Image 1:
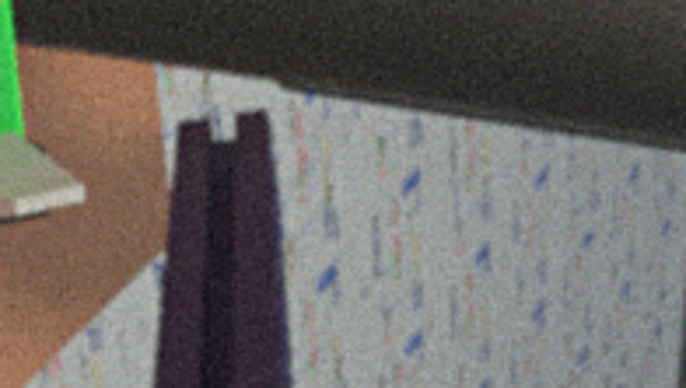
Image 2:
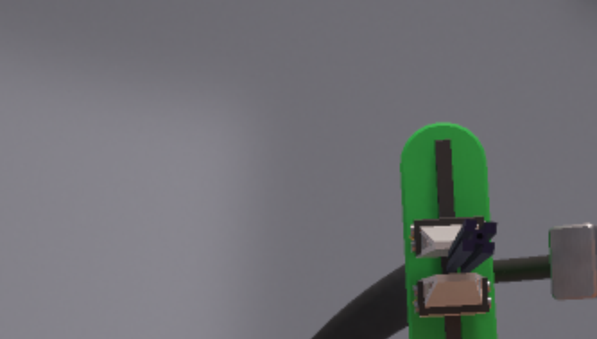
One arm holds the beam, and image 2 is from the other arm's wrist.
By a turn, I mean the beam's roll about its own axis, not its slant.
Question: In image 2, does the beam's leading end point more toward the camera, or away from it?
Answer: Toward
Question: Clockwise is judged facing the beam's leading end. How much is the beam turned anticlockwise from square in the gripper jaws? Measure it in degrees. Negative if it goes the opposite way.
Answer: -9
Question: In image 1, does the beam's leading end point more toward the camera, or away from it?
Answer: Away
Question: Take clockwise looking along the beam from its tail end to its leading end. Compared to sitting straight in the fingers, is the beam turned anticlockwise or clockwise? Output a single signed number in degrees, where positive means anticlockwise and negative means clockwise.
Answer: 9
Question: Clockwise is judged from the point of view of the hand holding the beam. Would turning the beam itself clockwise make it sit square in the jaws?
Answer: Yes
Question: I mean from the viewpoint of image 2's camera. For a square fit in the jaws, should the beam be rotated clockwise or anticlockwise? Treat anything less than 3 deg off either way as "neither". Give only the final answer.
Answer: Anticlockwise
